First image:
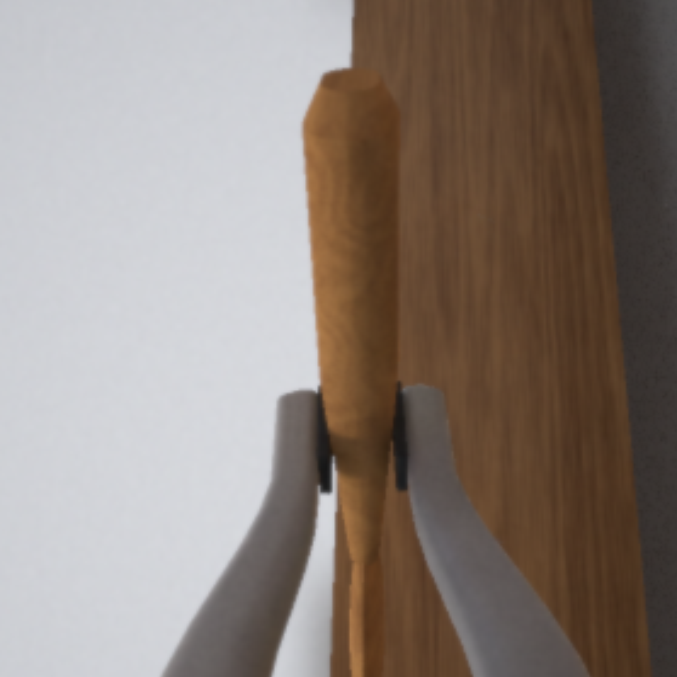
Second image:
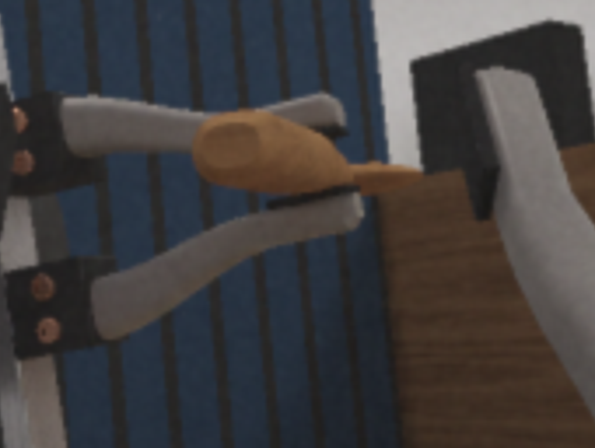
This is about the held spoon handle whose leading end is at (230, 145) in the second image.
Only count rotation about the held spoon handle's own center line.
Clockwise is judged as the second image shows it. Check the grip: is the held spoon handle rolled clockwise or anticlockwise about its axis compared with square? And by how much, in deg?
clockwise, 5°
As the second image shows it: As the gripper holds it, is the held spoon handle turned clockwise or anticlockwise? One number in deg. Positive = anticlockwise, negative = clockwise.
-5
